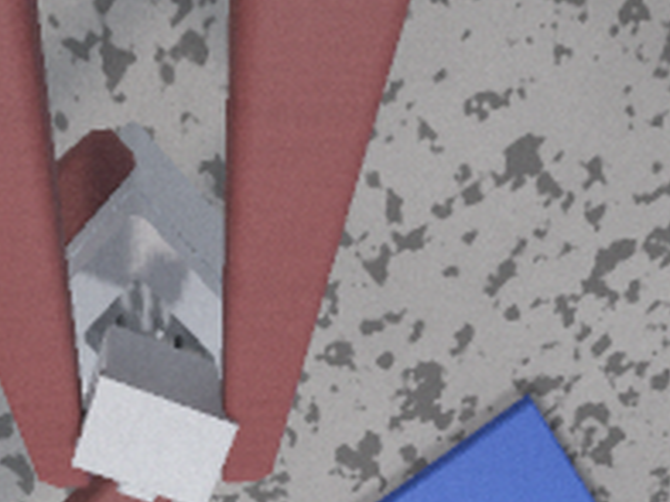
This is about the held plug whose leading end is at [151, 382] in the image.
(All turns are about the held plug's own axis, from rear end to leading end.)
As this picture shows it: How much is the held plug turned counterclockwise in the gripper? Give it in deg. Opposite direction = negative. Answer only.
-22
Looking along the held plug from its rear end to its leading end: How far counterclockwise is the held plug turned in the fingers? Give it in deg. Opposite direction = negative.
-22
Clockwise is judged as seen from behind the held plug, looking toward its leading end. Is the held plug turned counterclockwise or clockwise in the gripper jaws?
Clockwise
